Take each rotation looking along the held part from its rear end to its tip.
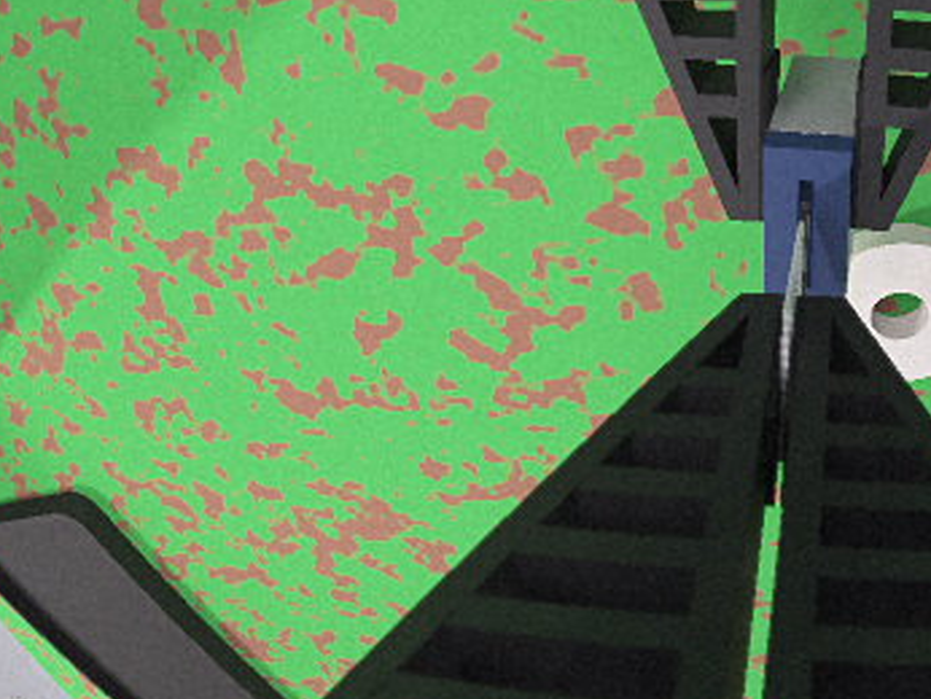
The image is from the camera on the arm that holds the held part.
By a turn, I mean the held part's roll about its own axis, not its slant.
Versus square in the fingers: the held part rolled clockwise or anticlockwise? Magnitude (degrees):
0 degrees
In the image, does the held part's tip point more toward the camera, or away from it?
Away
